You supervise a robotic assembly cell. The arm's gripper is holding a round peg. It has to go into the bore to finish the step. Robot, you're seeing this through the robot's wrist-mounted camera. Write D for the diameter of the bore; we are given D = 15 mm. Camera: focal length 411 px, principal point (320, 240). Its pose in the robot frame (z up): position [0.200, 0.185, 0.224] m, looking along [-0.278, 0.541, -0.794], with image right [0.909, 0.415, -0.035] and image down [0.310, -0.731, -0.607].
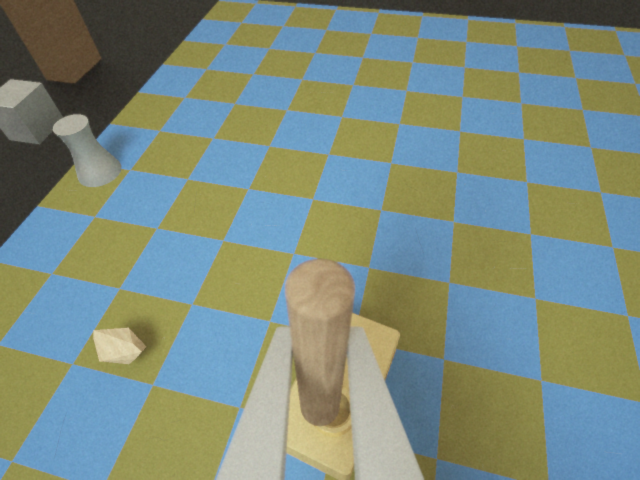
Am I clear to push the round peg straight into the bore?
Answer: Not yet. Tilt the round peg's tail end 2 degrees left, pivoting on its tip. Move the round peg 4.8 mm right and 7.2 mm up in the image. Then push it straight in.
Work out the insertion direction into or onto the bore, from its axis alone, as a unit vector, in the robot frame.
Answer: [0.00, 0.00, -1.00]
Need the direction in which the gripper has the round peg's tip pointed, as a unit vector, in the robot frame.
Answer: [-0.03, -0.02, -1.00]
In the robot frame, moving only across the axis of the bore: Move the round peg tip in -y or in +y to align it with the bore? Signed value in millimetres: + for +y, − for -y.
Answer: 8.6
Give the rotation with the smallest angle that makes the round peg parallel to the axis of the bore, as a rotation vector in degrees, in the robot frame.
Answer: [1, -2, 0]
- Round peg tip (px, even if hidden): (320, 406)
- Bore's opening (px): (333, 407)
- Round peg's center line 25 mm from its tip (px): (320, 383)
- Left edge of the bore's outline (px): (316, 407)
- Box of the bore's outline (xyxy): [316, 390, 350, 425]
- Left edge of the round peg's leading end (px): (303, 406)
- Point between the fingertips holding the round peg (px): (319, 331)
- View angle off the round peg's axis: 16 degrees
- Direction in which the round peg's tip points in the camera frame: [0.00, 0.61, 0.79]
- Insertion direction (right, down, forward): [0.04, 0.61, 0.79]
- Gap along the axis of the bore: 28.2 mm
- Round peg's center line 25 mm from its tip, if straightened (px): (317, 384)
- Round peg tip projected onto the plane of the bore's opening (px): (322, 425)
